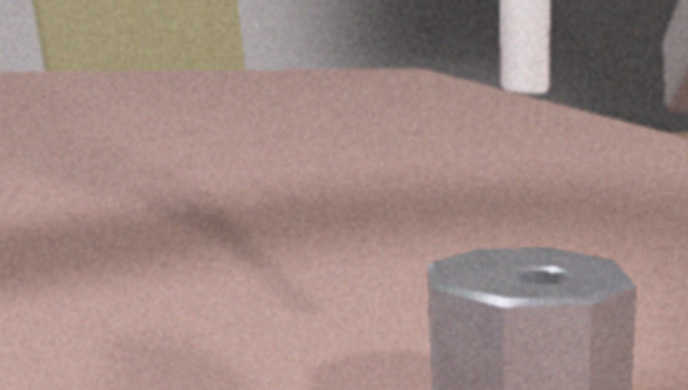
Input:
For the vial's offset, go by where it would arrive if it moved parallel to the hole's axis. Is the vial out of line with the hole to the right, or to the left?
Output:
left
